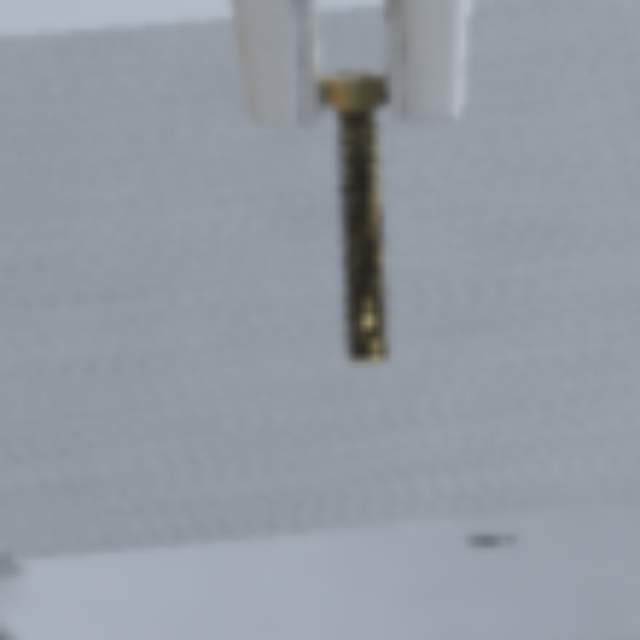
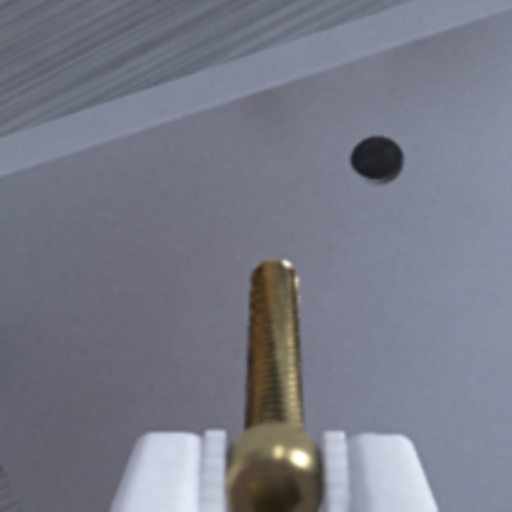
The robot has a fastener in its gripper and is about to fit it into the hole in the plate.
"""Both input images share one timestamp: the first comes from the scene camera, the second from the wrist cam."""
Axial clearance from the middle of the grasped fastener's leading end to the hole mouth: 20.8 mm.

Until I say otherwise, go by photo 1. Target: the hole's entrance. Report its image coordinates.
(489, 540)
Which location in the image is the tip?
(367, 359)
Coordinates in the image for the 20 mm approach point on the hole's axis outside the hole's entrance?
(482, 358)
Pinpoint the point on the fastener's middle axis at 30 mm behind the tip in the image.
(354, 78)
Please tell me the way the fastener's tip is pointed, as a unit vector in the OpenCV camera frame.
[0.03, 0.95, 0.30]
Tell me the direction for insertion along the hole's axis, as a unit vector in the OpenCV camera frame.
[0.03, 0.95, 0.30]
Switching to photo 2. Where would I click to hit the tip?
(273, 278)
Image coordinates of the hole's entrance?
(377, 160)
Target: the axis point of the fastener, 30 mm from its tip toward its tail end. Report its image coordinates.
(274, 489)
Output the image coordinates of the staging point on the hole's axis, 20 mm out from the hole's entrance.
(394, 247)
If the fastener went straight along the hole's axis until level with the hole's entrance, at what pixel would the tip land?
(273, 184)
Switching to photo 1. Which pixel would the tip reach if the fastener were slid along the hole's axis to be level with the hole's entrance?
(376, 549)
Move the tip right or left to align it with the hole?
Right
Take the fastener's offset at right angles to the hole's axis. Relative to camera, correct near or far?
Far
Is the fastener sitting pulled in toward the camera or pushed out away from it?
Pulled in toward the camera, 2.3 mm.
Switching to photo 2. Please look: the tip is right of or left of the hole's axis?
Left
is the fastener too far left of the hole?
yes
